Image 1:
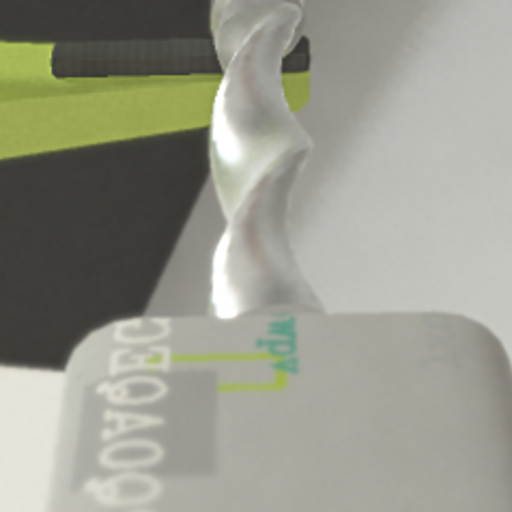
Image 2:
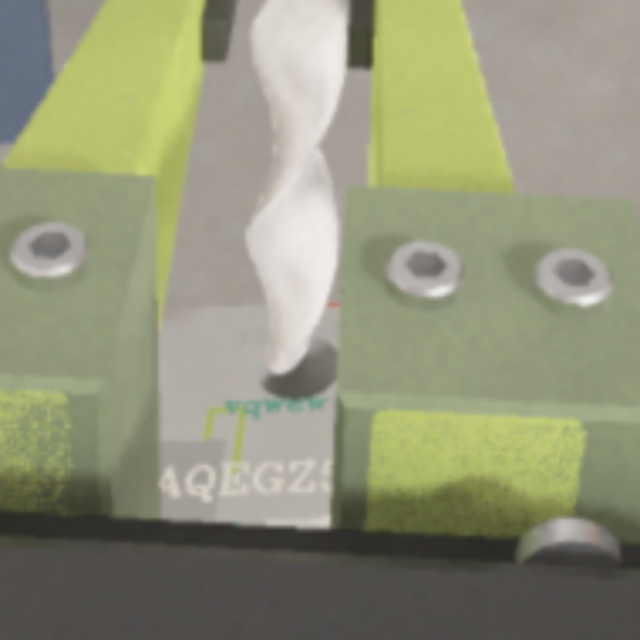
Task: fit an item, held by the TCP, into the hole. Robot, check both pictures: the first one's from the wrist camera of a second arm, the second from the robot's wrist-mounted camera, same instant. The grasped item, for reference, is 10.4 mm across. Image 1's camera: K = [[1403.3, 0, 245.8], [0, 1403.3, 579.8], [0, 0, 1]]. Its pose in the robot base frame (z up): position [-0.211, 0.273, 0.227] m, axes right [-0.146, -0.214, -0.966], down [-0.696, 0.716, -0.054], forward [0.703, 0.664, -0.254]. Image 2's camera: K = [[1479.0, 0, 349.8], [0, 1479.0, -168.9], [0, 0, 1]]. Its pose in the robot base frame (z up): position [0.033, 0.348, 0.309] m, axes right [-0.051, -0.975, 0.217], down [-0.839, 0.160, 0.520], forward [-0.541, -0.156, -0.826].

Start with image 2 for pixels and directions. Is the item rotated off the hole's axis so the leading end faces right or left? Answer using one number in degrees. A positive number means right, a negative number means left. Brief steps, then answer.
Leading end at (288, 341)
30 mm back along its center line: (295, 131)
If it were straight, that would be at (261, 130)
The difference has a component of 33.6 px right
At about 9.26 px/mm, that's 33.6 / 9.26 = 3.6 mm
Its tail end leans asin(3.6 / 30) = 7° that way, so its leading end points left
So: -7
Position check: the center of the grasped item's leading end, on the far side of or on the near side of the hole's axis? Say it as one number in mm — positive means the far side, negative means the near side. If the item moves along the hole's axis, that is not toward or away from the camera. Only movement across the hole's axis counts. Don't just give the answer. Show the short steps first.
Image 2: leading end at (288, 341), hole at (299, 366)
Image 1: leading end at (267, 327), hole at (357, 403)
Let g be the gap along the axis, d the offset away from image 2's camera, and s the offset to the right in image 2
s ≈ -0.8 mm
In image 2 it looks 3.0 mm out along the axis: 0.72 g + 0.7 d = 3.0
In image 1 it looks -7.0 mm across the axis (right is positive): 0.96 d + 0.27 s = -7.0
Solving: g = 11.0 mm, d = -7.1 mm
So: -7.1
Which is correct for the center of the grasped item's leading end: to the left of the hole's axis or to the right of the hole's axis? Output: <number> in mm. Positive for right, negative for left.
-0.8
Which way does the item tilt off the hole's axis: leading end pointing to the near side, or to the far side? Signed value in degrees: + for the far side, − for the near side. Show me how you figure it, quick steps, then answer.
If it were straight, the item would be seen about 47° from end-on
It's seen about 46° from end-on
Its tail end leans 47 - 46 = 1° to the near side, so its leading end points to the far side
So: +1
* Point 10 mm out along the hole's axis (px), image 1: (350, 335)
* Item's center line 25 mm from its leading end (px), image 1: (262, 162)
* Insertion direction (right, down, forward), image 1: [0.01, 0.68, -0.73]
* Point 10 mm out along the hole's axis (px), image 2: (291, 304)
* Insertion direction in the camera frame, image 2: [0.08, 0.91, 0.42]
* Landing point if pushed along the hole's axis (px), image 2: (298, 411)
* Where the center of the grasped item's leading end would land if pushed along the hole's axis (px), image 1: (270, 402)
